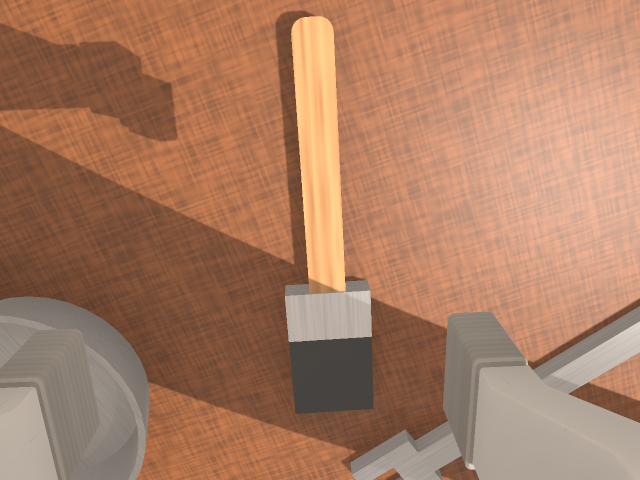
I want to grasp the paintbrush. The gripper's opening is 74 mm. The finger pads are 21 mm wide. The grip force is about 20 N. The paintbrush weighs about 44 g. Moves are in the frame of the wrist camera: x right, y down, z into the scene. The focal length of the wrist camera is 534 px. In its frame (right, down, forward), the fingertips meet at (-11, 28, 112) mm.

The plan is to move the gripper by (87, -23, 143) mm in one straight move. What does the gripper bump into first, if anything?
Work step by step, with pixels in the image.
Path of the gripper's tip: (269, 370) to (479, 249)
Height above the table: 157 mm to 17 mm
Nothing is in the way.
Answer: Nothing

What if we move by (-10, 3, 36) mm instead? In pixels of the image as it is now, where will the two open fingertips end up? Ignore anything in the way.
(112, 356) and (379, 344)
